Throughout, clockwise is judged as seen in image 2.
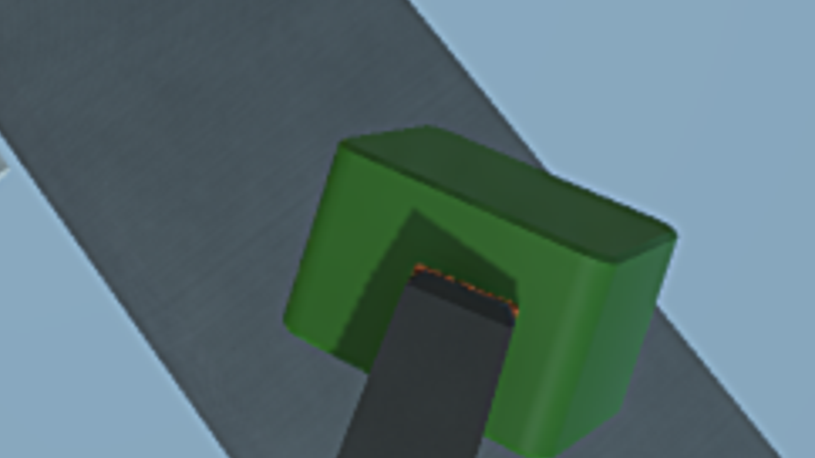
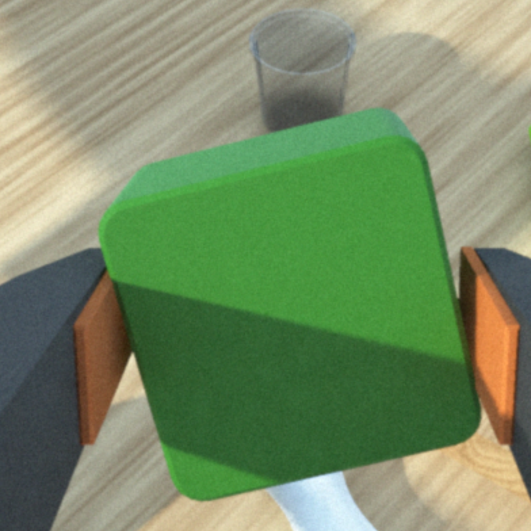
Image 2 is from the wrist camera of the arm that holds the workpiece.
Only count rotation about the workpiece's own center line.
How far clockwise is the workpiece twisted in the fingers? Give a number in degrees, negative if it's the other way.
-14
